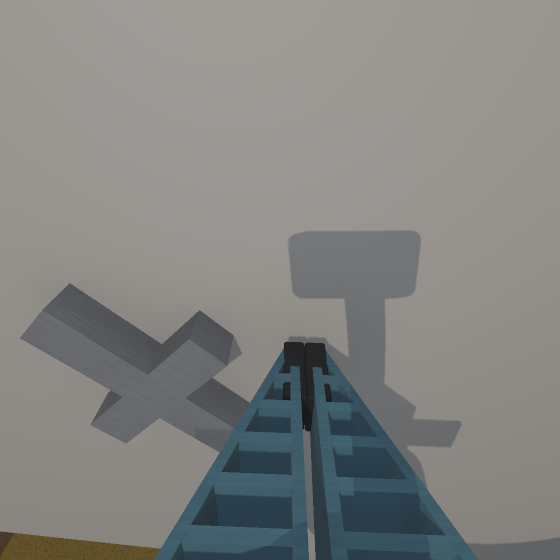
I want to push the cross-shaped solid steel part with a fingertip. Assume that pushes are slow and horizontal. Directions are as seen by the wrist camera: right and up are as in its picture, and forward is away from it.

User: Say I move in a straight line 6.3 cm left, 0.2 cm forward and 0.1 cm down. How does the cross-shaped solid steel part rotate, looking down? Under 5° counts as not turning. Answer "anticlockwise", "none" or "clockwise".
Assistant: anticlockwise

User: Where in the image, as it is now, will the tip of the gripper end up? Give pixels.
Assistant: [144, 359]

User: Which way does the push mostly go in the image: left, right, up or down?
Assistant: left
